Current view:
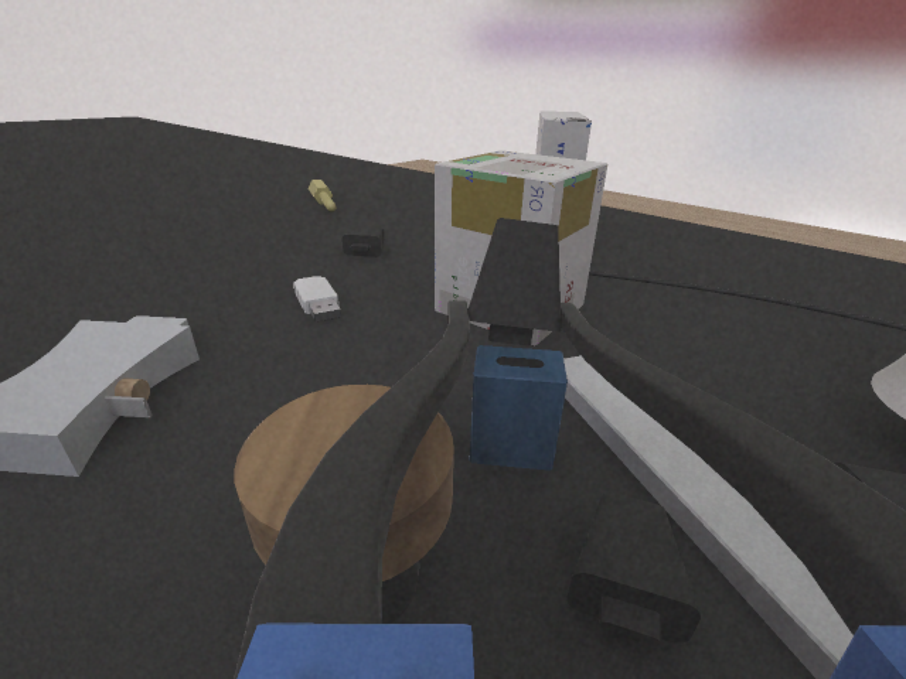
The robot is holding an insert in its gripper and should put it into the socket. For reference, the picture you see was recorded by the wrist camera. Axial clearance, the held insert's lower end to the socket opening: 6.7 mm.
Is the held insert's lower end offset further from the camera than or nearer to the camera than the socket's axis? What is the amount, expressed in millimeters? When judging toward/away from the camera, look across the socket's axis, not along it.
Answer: 1.6 mm nearer

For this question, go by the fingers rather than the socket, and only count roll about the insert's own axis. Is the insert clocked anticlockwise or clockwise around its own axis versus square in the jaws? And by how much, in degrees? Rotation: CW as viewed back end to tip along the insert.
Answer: 1° anticlockwise

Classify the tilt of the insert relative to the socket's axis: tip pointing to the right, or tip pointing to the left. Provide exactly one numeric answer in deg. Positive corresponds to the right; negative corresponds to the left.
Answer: -3

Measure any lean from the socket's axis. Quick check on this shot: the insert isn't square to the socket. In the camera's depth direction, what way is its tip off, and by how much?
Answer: Toward the camera, 20°

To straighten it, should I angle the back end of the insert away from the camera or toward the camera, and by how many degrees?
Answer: Toward the camera, 20 degrees
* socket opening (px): (519, 362)
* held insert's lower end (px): (509, 342)
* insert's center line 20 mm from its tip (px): (520, 267)
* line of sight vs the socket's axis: 58°
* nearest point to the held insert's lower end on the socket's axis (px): (522, 341)
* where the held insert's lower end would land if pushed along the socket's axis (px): (507, 363)
